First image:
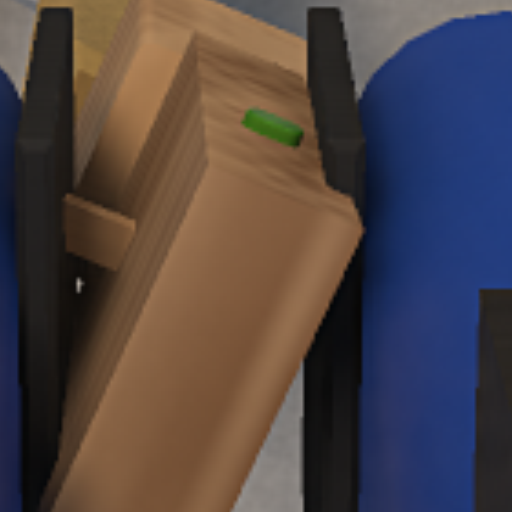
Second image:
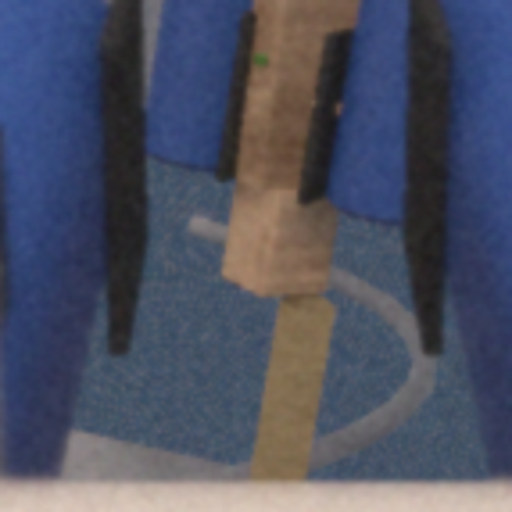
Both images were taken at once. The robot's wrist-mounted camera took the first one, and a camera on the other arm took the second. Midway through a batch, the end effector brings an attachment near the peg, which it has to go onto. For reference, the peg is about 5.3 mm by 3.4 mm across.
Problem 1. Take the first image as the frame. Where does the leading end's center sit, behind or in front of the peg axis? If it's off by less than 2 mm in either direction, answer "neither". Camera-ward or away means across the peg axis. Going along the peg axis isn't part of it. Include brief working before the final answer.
The first image: leading end at (181, 111), peg at (77, 116)
The second image: leading end at (273, 284), peg at (308, 296)
Let g be the gap along the axis, d the offset away from the first image's camera, and s the offset to the right in the first image
s ≈ 4.3 mm
In the first image it looks -0.7 mm out along the axis: 0.26 g + 0.96 d - 0.06 s = -0.7
In the second image it looks 0.6 mm out along the axis: 0.96 g + 0.26 d + 0.13 s = 0.6
Solving: g = 0.2 mm, d = -0.5 mm
=> neither
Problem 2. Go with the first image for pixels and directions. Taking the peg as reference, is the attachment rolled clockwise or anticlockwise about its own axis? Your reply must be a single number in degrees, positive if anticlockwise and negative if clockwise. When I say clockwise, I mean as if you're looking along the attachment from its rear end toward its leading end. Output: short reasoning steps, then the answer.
Across its leading end, its midline runs from (95, 75) to (267, 147)
Matched to the peg, that would run from (98, 69) to (264, 152)
So it's rolled about 4° anticlockwise
=> 4
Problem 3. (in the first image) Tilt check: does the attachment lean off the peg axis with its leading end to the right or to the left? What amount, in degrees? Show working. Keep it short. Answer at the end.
Leading end at (181, 111)
30 mm back along its center line: (192, 348)
If it were straight, that would be at (182, 349)
The difference has a component of 10.1 px to the right
At about 30.61 px/mm, that's 10.1 / 30.61 = 0.3 mm
Its rear end leans asin(0.3 / 30) = 1° that way, so its leading end points to the left
=> Left, 1 degree
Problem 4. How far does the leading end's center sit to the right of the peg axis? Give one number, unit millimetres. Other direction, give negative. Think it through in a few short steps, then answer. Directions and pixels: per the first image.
Leading end at (181, 111), peg at (77, 116)
Gap along the axis ≈ 0.2 mm
Pushed straight on, it lands at (181, 110)
Its miss has a component of 104.4 px to the right
Scale that way ≈ 24.32 px/mm
Offset = 104.4 / 24.32 = 4.3 mm
=> 4.3
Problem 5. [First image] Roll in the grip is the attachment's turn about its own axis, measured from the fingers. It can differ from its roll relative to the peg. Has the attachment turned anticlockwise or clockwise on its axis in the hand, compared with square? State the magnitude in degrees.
Clockwise, 24 degrees
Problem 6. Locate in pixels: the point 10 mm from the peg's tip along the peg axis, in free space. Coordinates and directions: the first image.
(69, 184)
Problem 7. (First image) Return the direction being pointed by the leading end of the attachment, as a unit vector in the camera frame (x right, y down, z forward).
[-0.01, -0.32, 0.95]
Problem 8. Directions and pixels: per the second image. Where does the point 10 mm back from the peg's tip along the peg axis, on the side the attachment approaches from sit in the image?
(323, 210)
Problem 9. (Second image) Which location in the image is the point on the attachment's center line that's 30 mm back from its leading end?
(315, 21)
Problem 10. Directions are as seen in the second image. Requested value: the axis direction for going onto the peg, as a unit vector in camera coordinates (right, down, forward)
[-0.16, 0.96, 0.22]
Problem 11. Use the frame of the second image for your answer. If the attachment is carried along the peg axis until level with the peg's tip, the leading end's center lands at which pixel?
(273, 286)
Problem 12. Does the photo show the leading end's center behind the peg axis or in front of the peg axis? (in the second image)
Behind
